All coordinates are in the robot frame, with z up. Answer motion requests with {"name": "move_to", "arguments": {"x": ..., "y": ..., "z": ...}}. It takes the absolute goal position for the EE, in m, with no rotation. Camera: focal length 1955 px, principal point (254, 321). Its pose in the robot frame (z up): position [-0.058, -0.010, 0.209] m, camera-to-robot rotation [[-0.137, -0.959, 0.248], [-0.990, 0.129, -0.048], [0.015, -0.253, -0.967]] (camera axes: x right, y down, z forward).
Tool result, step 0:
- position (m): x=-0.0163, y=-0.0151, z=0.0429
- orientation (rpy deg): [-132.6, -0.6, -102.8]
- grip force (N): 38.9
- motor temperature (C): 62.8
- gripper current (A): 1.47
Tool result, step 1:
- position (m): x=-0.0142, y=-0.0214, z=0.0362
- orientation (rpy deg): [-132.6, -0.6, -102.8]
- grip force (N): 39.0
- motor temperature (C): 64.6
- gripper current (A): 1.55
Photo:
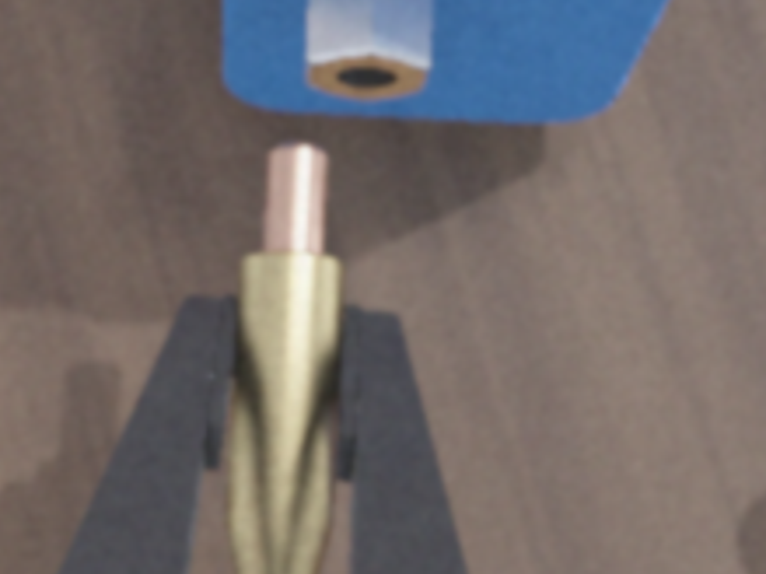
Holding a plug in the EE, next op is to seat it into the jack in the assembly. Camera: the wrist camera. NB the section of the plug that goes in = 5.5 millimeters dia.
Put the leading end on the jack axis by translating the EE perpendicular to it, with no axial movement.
{"name": "move_to", "arguments": {"x": -0.0153, "y": -0.0272, "z": 0.0377}}
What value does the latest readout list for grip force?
39.0 N
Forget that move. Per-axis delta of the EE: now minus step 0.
x=0.0021, y=-0.0063, z=-0.0067
